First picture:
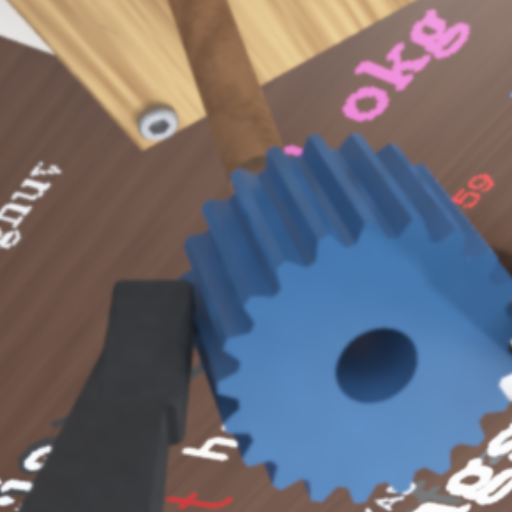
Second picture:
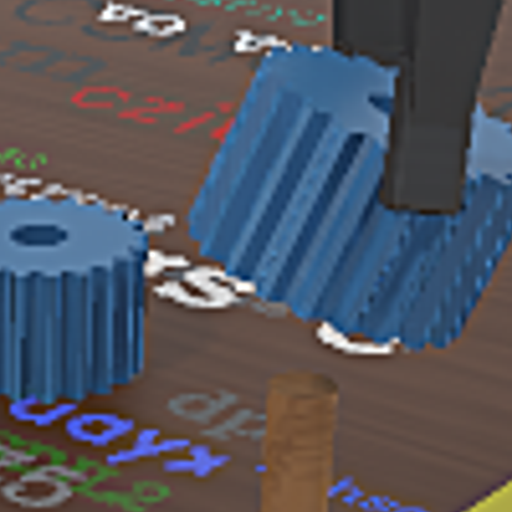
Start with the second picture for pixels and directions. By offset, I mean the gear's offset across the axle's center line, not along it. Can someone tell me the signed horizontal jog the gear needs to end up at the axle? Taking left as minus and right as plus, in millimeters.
-1 mm
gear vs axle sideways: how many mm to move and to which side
1 mm, left
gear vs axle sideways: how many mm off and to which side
1 mm, right
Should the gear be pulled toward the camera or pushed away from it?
pushed
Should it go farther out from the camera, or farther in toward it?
Farther out from the camera, 3 mm.
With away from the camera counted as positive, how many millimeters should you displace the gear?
3 mm
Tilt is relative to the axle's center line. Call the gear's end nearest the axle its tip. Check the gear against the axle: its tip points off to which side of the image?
Left
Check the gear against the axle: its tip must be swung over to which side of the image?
Right
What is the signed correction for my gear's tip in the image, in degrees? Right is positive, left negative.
21°
